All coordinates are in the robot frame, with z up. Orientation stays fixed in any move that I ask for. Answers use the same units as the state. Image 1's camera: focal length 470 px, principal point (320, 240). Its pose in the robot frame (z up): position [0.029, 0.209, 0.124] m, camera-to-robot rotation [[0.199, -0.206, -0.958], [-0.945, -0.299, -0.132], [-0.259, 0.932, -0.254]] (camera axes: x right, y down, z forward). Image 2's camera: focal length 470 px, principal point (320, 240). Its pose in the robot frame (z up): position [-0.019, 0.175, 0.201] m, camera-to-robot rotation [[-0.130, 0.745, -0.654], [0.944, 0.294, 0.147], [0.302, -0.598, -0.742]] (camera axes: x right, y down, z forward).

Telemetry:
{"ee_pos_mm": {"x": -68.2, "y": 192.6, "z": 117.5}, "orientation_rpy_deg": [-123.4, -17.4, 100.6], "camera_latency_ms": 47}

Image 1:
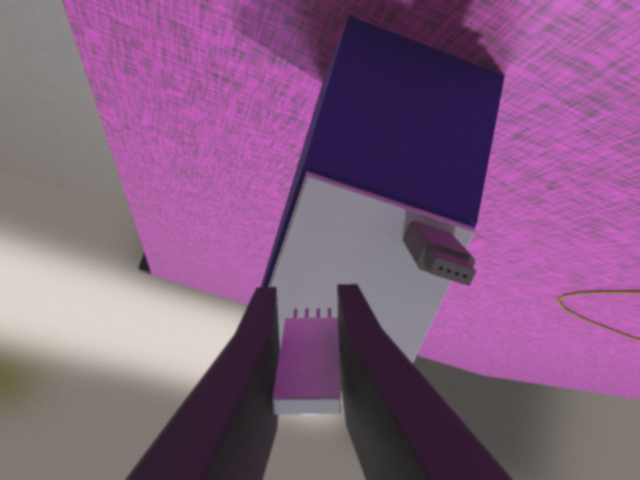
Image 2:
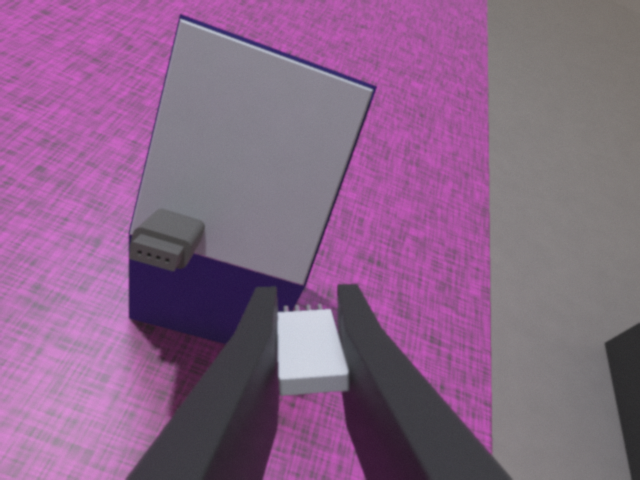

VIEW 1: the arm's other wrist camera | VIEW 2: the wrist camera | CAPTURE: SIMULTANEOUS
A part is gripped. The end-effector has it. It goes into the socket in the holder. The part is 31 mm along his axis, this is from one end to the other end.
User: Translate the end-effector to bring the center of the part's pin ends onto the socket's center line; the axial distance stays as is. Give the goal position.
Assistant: {"x": -62.6, "y": 153.4, "z": 108.8}
